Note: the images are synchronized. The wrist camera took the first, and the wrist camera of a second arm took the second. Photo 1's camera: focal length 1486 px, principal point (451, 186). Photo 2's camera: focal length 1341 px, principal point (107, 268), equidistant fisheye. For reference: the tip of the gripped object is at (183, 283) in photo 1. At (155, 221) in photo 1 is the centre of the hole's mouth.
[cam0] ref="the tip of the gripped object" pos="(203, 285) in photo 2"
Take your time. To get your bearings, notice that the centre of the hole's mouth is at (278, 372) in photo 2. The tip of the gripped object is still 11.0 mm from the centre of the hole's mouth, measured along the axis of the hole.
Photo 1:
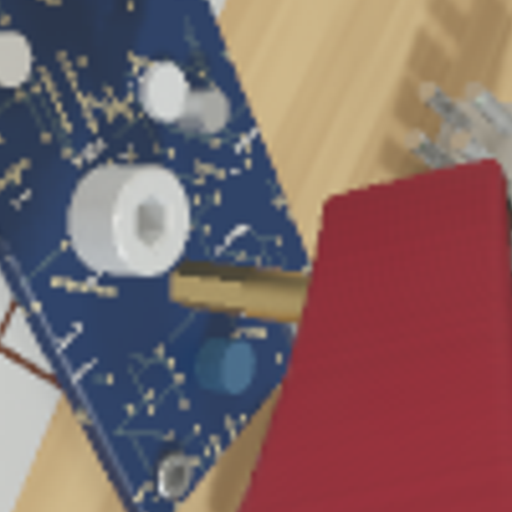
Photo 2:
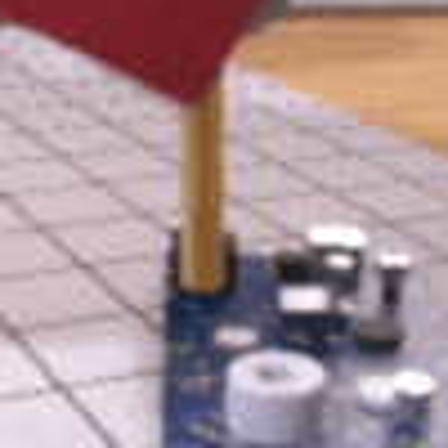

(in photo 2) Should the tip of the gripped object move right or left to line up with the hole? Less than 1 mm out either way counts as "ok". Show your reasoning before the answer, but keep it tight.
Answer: Tip at (203, 285), hole at (278, 372)
Gap along the axis ≈ 11.0 mm
Pushed straight in, it lands at (199, 370)
Its miss has a component of 78.4 px left
Scale that way ≈ 8.33 px/mm
Offset = 78.4 / 8.33 = 9.4 mm
So: right
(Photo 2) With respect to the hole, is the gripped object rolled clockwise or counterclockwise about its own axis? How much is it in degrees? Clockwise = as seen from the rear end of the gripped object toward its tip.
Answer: Hard to tell from this view: somewhere between 11° clockwise and 19° counterclockwise. I'd look again from closer, or from another side.
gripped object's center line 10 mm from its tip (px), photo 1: (258, 292)
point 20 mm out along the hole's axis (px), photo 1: (301, 230)
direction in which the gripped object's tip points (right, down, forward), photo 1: [-0.83, -0.06, 0.55]
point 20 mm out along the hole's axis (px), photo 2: (289, 214)
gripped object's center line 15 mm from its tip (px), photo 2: (202, 162)
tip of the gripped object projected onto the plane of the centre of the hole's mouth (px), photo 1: (103, 275)
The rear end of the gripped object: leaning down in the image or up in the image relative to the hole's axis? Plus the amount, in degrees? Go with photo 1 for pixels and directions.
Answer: down, 2°
